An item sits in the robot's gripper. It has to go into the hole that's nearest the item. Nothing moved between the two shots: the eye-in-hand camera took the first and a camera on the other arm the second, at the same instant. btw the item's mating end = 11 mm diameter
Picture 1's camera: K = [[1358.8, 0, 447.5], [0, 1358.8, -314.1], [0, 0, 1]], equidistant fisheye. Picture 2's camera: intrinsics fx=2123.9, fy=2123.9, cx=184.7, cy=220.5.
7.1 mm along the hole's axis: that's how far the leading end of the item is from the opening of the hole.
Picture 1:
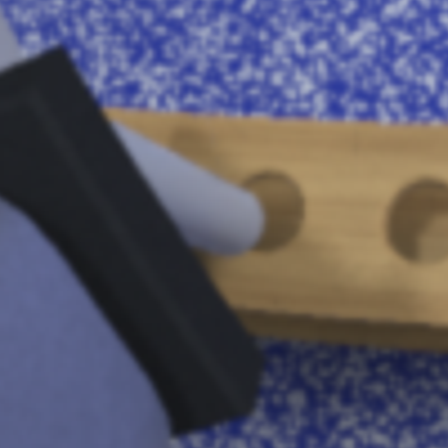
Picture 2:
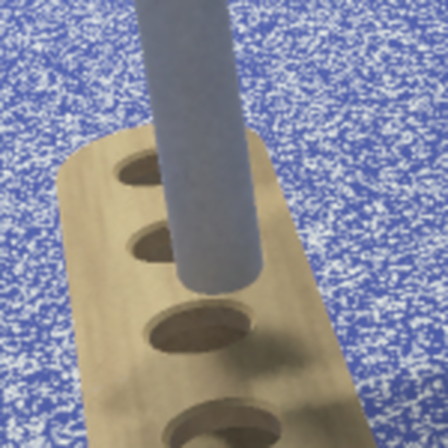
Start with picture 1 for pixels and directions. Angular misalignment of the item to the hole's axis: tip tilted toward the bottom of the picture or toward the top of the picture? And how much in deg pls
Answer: up, 2°
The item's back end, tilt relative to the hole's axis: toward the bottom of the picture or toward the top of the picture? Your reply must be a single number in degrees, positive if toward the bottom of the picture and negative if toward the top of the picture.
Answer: 2
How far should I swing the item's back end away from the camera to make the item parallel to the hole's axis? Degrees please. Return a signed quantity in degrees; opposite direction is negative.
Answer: -2
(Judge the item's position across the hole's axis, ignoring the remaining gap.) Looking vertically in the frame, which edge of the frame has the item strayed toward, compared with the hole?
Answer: The bottom edge
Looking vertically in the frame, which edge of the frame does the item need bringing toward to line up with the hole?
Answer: The top edge
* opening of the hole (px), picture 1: (261, 211)
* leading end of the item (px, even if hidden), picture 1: (233, 223)
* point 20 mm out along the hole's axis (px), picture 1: (211, 181)
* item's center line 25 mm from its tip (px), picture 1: (157, 188)
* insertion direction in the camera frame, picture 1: [0.25, 0.55, 0.80]
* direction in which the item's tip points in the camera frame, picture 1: [0.29, 0.53, 0.80]
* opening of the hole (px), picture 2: (199, 325)
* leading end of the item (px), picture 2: (221, 275)
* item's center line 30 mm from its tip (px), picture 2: (188, 54)
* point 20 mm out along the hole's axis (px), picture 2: (174, 183)
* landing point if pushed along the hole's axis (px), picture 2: (229, 325)
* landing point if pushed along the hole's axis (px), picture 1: (250, 232)
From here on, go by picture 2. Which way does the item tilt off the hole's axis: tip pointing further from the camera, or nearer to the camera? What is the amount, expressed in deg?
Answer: further, 2°
